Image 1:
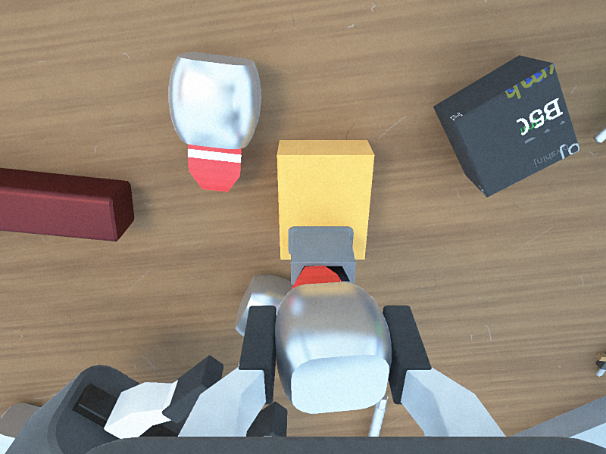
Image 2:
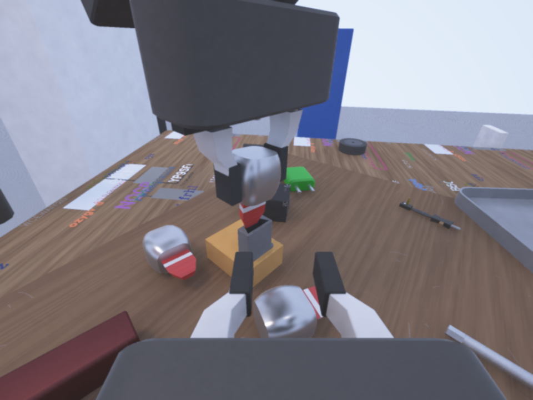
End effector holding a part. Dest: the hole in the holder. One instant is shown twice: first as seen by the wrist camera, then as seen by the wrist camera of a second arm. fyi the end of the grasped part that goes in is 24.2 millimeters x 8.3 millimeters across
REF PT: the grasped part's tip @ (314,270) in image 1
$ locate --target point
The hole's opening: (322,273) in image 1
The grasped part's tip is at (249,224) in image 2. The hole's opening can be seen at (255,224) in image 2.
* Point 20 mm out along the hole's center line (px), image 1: (325,304)
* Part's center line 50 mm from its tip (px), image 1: (334,360)
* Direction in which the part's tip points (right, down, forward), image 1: [-0.10, -0.49, 0.86]
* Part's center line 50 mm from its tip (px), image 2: (253,165)
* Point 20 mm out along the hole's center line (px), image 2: (255,203)
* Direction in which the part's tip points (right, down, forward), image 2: [-0.09, 0.89, 0.45]
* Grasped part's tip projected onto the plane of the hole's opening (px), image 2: (249,225)
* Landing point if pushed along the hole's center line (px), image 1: (314,269)

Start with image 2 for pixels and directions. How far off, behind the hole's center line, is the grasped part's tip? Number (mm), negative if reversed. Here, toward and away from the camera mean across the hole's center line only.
-1

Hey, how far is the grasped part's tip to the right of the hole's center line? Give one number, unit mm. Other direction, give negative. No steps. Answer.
-5

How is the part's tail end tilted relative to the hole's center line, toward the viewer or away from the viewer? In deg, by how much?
Away, 4 deg

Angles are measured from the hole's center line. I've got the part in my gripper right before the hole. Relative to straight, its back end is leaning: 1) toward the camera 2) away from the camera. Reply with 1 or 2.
2

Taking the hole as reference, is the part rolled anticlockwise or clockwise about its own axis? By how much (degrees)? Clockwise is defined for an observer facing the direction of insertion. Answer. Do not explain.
0 deg

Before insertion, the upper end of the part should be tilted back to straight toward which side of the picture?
Left

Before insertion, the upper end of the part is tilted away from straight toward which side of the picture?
Right
